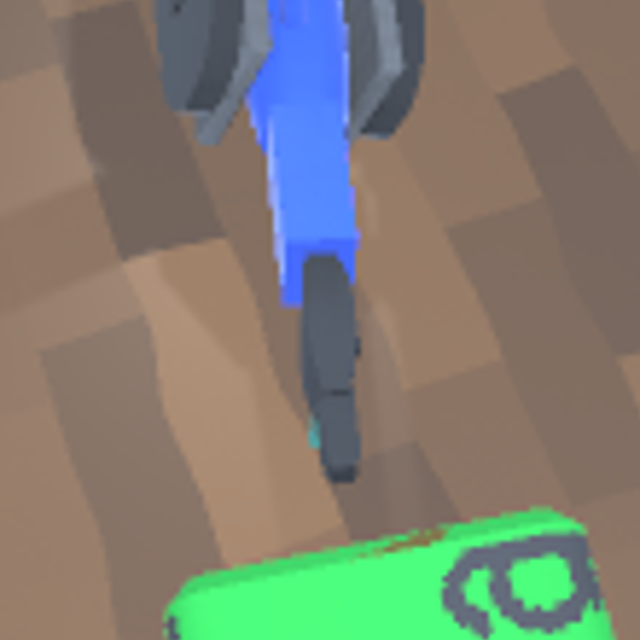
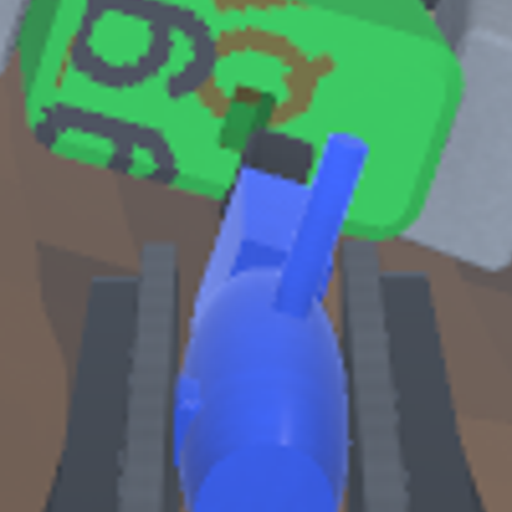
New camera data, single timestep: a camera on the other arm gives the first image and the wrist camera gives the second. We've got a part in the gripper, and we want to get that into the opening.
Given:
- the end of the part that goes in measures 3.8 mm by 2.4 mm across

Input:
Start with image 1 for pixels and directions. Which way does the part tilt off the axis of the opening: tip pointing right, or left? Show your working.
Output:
Tip at [343, 475]
30 mm back along its center line: [298, 99]
If it were straight, that would be at [255, 95]
The difference has a component of 41.4 px right
At about 13.83 px/mm, that's 41.4 / 13.83 = 3.0 mm
Its back end leans asin(3.0 / 30) = 6° that way, so its tip points left
So: left

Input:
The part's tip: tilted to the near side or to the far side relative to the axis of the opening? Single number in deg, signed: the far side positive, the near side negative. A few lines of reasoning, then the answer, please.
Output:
Tip at [343, 475]
30 mm back along its center line: [298, 99]
If it were straight, that would be at [255, 95]
The difference has a component of 11.1 px to the far side
At about 7.4 px/mm, that's 11.1 / 7.4 = 1.5 mm
Its back end leans asin(1.5 / 30) = 3° that way, so its tip points to the near side
So: -3

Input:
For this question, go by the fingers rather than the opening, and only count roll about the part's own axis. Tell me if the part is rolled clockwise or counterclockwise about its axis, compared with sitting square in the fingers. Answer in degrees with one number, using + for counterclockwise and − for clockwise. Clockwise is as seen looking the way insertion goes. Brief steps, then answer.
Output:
Across its tip, its midline runs from [330, 476] to [356, 474]
Square in the fingers, that would run from [331, 474] to [355, 476]
So it's rolled about 19° clockwise
So: -19

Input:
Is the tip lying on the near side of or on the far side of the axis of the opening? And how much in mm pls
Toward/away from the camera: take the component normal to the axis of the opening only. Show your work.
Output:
Image 1: tip at [343, 475], opening at [366, 575]
Image 2: tip at [258, 159], opening at [246, 120]
Let g be the gap along the axis, d the offset away from image 1's camera, and s the offset to the right in image 1
s ≈ 0.0 mm
In image 1 it looks 6.7 mm out along the axis: 0.95 g - 0.3 d = 6.7
In image 2 it looks 2.5 mm out along the axis: 0.33 g + 0.67 d - 0.66 s = 2.5
Solving: g = 7.1 mm, d = 0.2 mm
So: 0.2 mm to the far side
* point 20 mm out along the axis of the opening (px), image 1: [303, 302]
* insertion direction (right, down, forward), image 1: [0.24, 0.89, -0.40]
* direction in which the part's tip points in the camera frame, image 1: [0.14, 0.88, -0.45]
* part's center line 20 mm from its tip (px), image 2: [260, 281]
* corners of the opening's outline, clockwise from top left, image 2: [236, 83], [278, 95], [257, 157], [215, 145]
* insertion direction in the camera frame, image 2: [-0.10, -0.24, 0.97]
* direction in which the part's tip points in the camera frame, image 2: [0.01, -0.24, 0.97]
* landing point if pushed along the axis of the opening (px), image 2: [245, 123]
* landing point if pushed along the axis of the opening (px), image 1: [366, 576]
